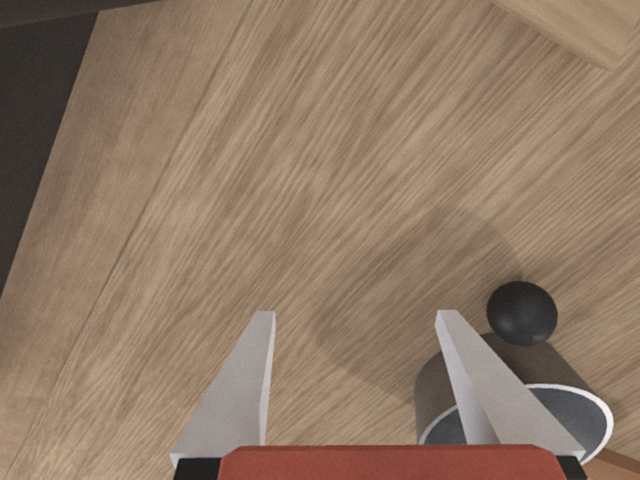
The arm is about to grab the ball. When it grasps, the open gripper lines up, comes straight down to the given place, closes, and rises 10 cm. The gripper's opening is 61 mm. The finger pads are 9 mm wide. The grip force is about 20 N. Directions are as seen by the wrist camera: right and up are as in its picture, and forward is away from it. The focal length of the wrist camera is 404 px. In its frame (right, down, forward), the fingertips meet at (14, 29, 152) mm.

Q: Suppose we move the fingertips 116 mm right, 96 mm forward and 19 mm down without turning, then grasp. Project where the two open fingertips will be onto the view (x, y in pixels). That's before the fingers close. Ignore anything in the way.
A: (481, 318) and (580, 318)

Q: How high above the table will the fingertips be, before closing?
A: 24 mm

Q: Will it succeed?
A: Yes

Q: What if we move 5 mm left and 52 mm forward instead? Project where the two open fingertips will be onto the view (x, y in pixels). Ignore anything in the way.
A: (276, 298) and (397, 297)

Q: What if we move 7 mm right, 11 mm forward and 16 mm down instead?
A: (296, 352) and (446, 351)
